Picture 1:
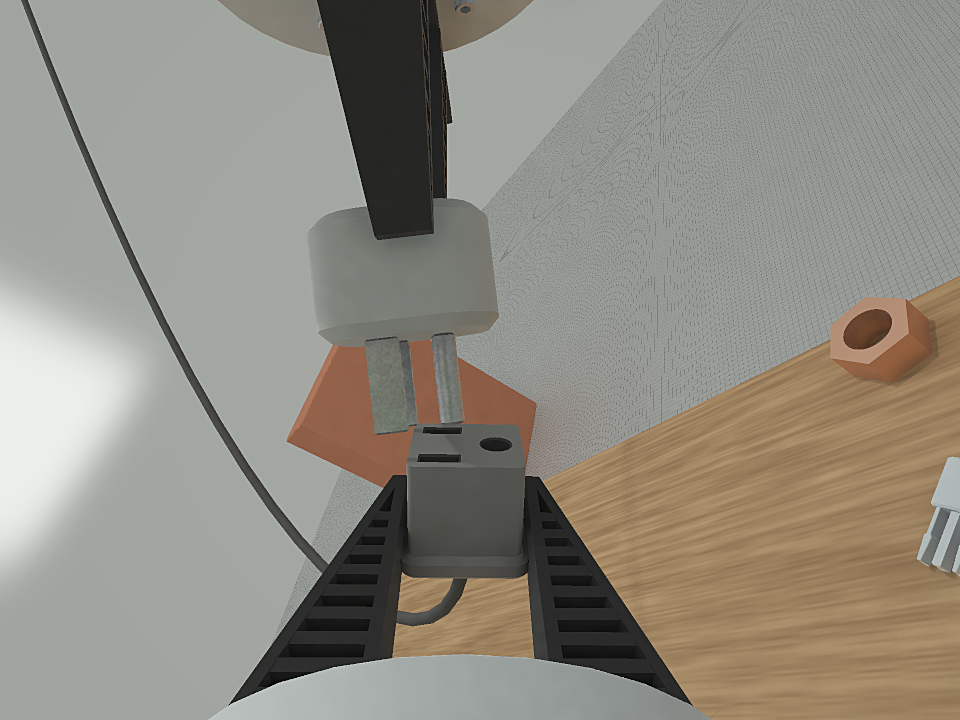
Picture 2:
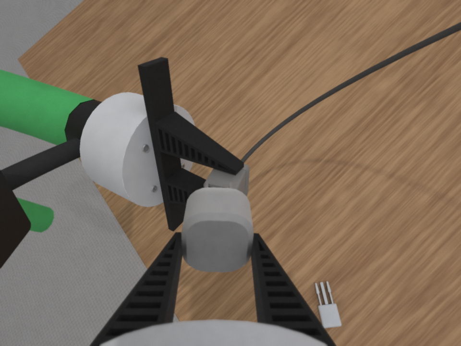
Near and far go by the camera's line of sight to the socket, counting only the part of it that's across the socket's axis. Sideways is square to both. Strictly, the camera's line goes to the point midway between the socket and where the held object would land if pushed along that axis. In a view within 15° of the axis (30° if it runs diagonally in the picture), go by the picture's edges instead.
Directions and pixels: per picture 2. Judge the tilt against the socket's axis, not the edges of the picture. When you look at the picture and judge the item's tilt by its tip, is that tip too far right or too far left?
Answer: The tip is too far left.
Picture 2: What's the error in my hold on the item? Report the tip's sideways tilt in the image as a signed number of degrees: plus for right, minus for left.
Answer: -15°
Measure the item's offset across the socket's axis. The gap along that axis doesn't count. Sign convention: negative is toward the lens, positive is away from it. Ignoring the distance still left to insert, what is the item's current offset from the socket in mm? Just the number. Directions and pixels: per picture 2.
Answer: -8
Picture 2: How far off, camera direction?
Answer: 8 mm too close to the camera.
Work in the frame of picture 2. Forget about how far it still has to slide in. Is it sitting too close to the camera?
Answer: Yes
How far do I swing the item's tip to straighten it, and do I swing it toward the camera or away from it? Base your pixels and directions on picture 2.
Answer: 14°, toward the camera
